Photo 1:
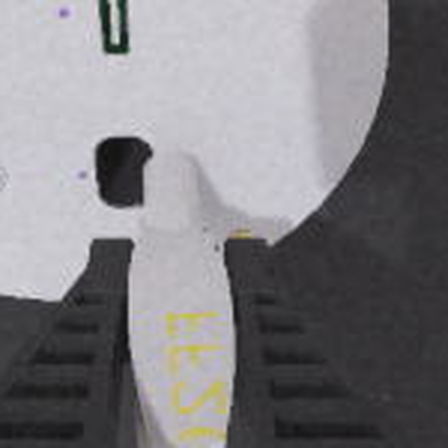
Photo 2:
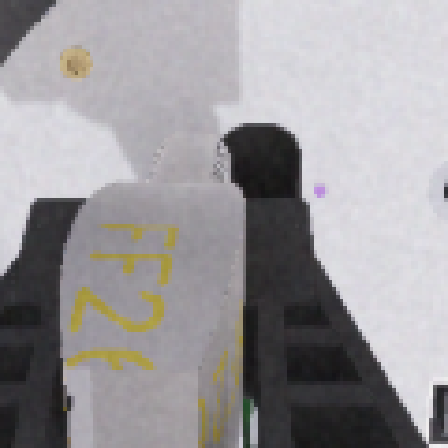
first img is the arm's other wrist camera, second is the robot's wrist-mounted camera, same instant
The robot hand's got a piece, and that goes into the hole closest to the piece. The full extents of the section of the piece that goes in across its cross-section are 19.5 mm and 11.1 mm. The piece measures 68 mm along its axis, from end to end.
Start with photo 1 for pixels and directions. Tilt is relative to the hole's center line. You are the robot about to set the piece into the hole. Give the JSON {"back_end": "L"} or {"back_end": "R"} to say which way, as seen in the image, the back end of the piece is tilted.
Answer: {"back_end": "R"}
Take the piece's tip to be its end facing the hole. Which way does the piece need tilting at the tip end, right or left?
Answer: Right
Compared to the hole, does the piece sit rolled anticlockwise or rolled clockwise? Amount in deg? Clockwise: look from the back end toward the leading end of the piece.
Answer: 0°
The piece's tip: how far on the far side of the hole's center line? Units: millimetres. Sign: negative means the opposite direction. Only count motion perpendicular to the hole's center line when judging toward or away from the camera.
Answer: 0
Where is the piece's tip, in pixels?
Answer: [169, 185]
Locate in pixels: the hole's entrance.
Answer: [125, 174]
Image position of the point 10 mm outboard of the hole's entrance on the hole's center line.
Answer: [123, 205]
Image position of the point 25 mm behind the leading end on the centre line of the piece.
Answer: [174, 270]
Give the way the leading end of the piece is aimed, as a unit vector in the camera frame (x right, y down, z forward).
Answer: [-0.05, -0.72, 0.69]
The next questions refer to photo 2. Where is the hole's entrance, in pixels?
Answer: [258, 190]
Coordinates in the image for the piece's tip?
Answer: [193, 192]
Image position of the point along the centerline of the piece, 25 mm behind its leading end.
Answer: [178, 259]
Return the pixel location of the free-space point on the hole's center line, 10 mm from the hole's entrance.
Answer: [260, 214]
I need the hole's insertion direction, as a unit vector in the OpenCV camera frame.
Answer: [0.01, -0.41, 0.91]
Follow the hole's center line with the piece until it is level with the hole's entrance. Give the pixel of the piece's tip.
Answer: [194, 185]
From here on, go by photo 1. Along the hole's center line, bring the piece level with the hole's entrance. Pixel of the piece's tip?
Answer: [169, 176]
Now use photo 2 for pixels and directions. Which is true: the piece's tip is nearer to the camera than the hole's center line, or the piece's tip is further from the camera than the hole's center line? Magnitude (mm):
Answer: 1 mm nearer
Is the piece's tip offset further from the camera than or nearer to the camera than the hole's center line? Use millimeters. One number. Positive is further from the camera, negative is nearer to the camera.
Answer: -1
